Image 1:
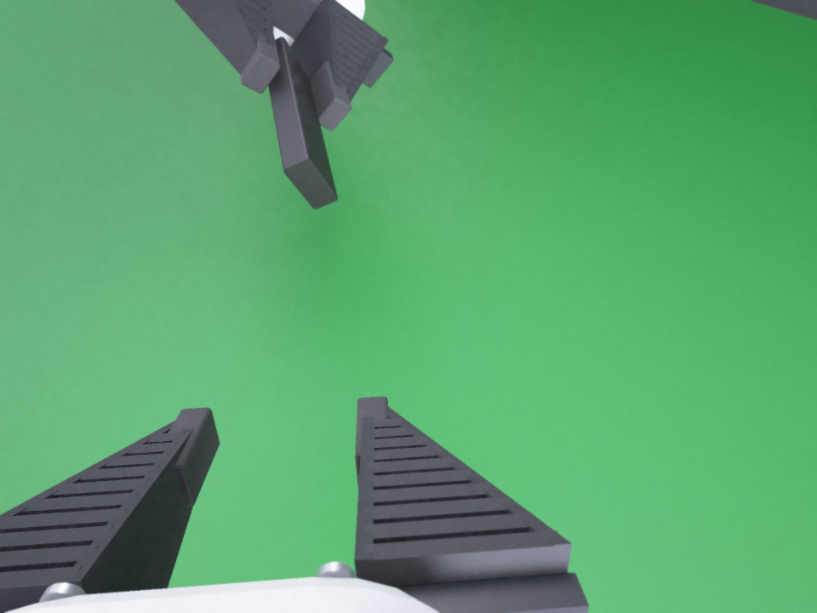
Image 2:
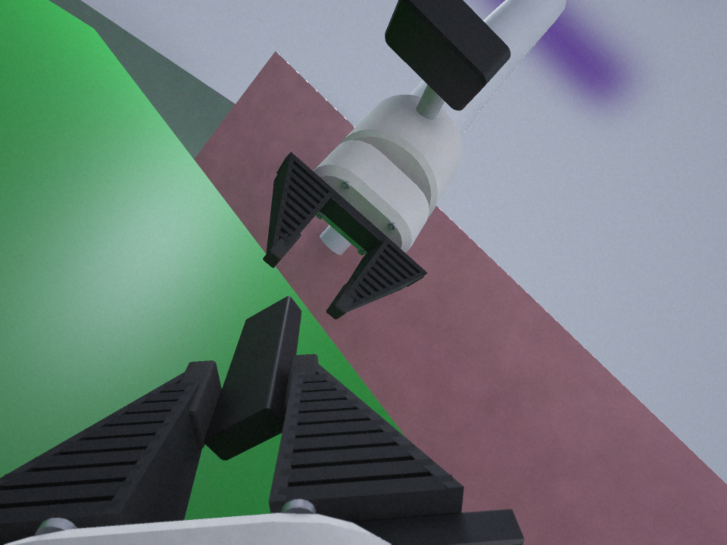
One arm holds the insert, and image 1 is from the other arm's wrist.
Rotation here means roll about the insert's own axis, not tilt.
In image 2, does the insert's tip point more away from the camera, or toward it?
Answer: Away
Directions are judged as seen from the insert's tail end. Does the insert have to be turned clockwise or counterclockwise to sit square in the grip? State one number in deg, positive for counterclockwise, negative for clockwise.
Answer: -29
